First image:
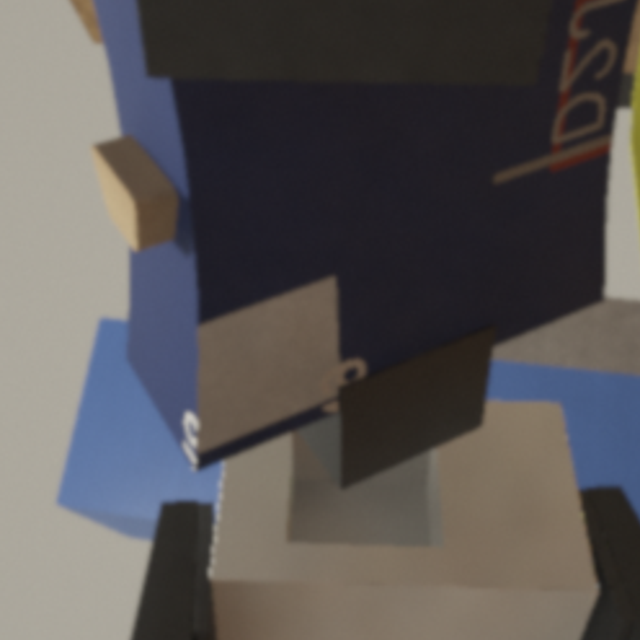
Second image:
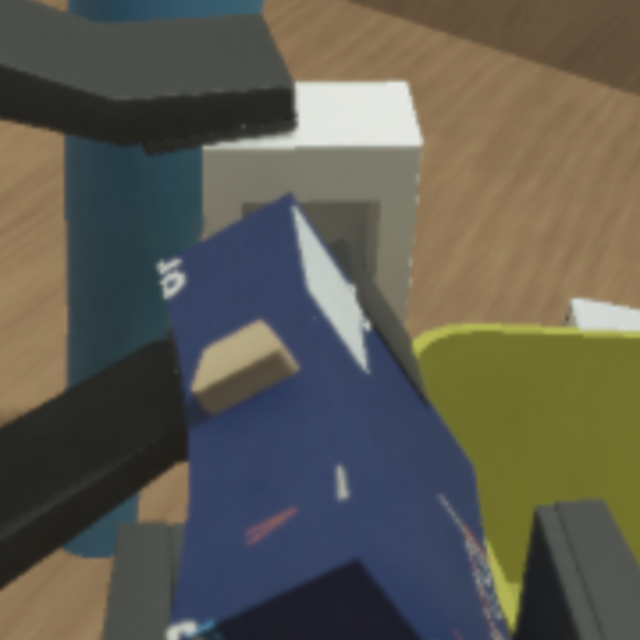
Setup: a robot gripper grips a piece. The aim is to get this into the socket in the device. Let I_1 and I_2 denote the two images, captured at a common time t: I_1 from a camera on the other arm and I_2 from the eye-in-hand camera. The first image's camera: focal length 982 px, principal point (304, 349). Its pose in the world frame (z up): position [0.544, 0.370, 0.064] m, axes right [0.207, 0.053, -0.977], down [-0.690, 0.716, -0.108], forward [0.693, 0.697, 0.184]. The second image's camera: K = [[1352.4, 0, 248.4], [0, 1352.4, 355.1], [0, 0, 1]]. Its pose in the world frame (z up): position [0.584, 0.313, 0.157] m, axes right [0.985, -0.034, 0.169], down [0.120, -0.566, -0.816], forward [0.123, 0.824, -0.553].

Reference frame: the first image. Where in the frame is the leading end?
(369, 409)

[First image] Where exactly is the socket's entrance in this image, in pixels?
(364, 481)

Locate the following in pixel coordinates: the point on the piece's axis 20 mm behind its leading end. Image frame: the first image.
(373, 251)

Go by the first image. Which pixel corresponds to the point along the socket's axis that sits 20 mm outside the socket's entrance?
(373, 353)

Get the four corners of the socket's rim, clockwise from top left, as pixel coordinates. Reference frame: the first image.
(292, 422), (434, 426), (444, 547), (285, 542)

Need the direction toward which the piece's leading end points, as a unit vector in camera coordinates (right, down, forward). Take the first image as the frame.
[0.03, 0.74, 0.68]

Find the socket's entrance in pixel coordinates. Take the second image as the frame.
(309, 259)

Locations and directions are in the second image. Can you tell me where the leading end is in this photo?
(316, 316)

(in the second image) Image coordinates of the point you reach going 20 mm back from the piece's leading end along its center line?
(336, 424)

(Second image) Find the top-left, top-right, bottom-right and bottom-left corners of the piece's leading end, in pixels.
(224, 300), (342, 237), (404, 332), (291, 390)

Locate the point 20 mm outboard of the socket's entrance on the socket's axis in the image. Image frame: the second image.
(320, 358)

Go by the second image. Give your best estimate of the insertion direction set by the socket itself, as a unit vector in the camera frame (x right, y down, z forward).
[-0.02, -0.61, 0.79]

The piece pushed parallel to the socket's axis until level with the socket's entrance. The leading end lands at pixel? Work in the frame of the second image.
(309, 260)

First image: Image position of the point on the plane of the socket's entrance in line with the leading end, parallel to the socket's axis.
(364, 481)

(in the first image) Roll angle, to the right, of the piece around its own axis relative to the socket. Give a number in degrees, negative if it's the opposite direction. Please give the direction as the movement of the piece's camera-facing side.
31

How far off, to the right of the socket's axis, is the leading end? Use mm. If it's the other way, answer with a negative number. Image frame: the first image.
0.0

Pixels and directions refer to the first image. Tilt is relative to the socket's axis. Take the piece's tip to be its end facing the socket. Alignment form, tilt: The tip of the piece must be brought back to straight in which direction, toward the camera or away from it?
The tip must be brought back 2° away from the camera.

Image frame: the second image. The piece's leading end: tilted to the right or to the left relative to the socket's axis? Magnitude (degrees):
Left, 2°

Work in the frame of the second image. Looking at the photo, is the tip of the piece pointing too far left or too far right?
It's pointing too far left.
